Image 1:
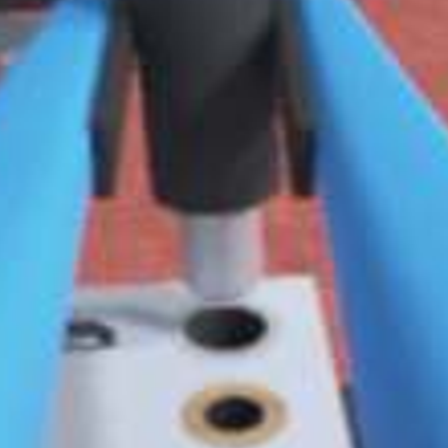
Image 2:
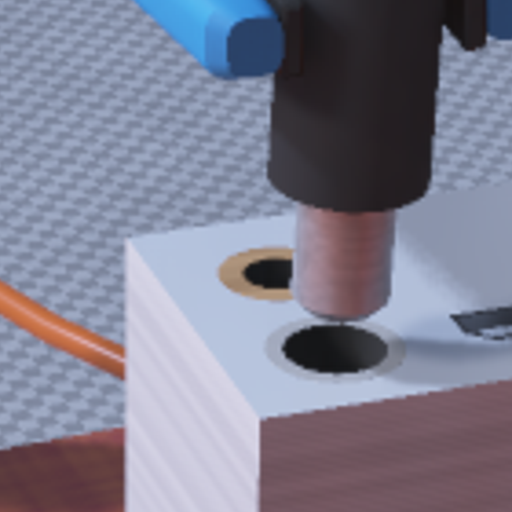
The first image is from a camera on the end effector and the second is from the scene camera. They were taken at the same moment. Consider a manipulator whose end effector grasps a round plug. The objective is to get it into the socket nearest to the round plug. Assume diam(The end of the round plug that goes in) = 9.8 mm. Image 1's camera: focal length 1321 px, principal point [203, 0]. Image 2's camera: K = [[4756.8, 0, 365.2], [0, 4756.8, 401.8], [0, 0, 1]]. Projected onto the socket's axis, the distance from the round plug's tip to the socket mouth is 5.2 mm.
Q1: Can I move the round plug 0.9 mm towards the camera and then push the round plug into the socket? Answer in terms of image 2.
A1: Not yet. That move goes the wrong way. Tilt the round plug's tail end 2 degrees left, pivoting on its lower end. Shift the round plug 0.9 mm away from the camera. Then slide it straight in.

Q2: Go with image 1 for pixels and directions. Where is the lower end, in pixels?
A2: [224, 286]

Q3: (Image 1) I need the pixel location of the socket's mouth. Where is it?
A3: [225, 328]

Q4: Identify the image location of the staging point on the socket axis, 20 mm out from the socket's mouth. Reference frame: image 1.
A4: [221, 181]

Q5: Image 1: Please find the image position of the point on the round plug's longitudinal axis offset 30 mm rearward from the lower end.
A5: [205, 59]

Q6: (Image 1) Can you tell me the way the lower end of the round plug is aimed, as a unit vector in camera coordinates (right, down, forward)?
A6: [0.08, 0.94, 0.33]

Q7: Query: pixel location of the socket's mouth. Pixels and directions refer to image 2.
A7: [335, 349]

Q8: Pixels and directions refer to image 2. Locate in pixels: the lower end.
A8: [339, 307]

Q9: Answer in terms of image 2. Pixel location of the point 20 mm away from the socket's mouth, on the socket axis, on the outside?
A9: [340, 167]

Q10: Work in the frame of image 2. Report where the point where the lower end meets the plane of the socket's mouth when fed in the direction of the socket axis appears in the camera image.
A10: [338, 353]

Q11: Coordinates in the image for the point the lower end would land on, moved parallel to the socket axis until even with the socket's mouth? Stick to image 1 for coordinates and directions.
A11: [225, 323]
